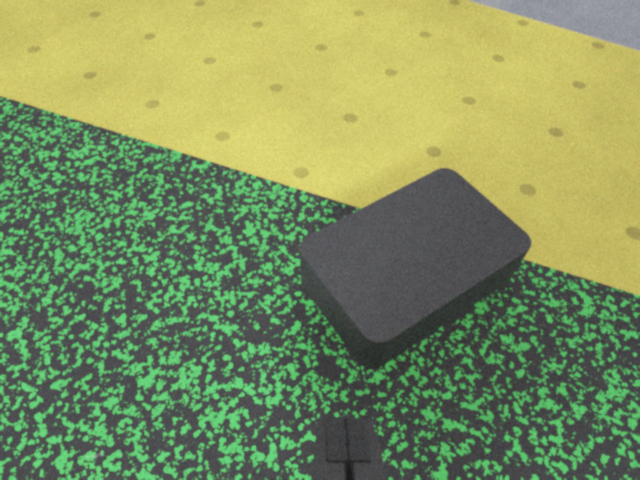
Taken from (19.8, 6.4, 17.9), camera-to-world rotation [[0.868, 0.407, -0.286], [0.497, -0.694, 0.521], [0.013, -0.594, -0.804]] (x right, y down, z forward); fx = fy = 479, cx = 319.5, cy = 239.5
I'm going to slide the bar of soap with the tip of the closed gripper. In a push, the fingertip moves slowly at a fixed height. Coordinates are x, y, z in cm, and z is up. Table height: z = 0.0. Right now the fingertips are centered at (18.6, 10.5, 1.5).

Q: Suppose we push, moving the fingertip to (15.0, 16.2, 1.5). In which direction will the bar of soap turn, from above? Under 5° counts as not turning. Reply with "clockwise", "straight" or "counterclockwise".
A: clockwise
